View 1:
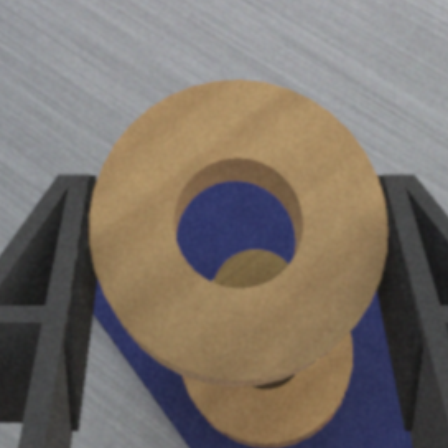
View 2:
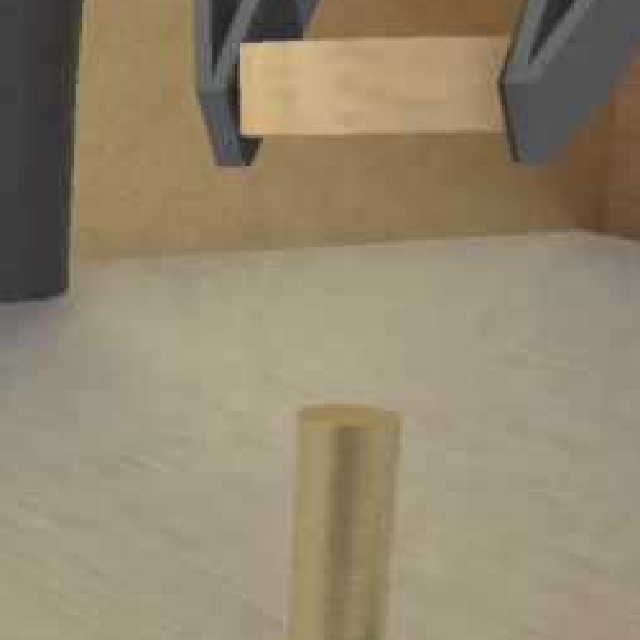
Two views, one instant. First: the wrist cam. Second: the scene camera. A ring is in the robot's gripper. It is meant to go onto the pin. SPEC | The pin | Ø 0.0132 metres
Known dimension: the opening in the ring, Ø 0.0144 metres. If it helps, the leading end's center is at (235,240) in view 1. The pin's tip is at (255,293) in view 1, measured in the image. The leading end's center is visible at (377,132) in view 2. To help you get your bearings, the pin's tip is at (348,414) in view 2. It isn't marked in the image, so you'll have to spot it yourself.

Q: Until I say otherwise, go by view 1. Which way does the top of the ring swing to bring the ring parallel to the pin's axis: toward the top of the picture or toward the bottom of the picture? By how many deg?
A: 4° up

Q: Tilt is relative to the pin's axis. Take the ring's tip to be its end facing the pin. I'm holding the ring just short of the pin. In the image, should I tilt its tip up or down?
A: Down

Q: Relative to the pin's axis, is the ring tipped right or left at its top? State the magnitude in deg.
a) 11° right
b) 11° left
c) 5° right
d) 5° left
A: c

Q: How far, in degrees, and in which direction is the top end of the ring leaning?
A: 5° to the right

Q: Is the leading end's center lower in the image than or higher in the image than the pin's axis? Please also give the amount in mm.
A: 1 mm lower

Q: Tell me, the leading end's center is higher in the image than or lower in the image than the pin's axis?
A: Lower
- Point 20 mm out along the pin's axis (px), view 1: (250,261)
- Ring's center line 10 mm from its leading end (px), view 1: (238,223)
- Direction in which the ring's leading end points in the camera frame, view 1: [0.00, 0.40, 0.92]
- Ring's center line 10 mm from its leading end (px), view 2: (377,48)
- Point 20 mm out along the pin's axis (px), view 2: (358,254)
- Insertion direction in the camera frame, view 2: [-0.02, 0.96, 0.29]
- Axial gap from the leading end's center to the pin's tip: 35 mm
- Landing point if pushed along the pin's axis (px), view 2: (360,414)
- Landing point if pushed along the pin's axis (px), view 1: (248,300)

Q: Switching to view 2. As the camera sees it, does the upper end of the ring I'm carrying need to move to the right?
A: Yes

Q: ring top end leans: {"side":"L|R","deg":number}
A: {"side":"L","deg":3}
